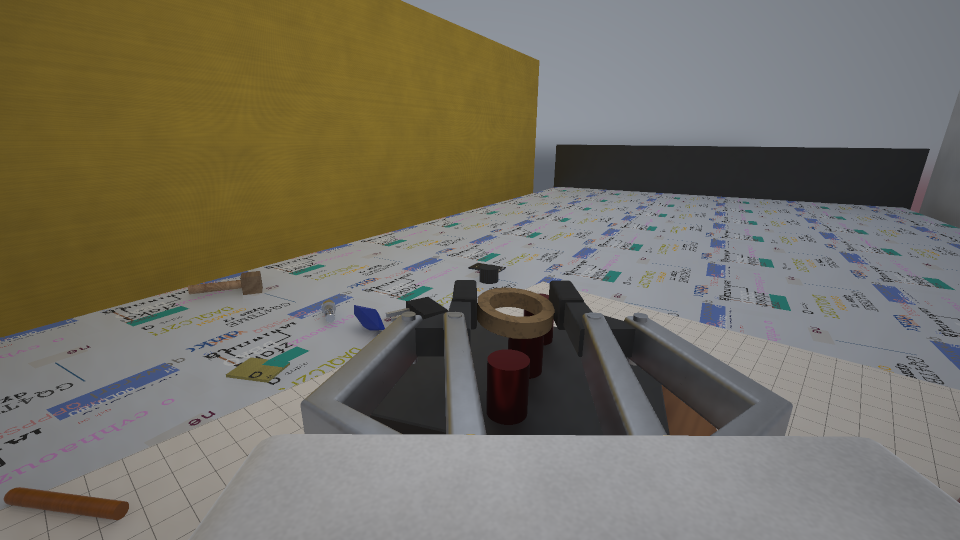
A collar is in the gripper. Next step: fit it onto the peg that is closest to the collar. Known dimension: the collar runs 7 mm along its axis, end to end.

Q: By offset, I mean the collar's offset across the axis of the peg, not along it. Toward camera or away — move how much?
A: 3 mm away from the camera.
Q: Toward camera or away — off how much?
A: 3 mm toward the camera.
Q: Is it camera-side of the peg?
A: Yes.
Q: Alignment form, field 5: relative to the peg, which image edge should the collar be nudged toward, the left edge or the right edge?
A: Left edge
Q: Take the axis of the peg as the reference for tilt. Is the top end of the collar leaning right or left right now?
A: Right
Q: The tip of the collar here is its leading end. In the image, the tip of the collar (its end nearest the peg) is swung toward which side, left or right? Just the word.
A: left
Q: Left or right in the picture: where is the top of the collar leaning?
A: Right
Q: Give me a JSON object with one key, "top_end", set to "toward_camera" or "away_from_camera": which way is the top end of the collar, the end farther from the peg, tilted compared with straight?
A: {"top_end": "toward_camera"}
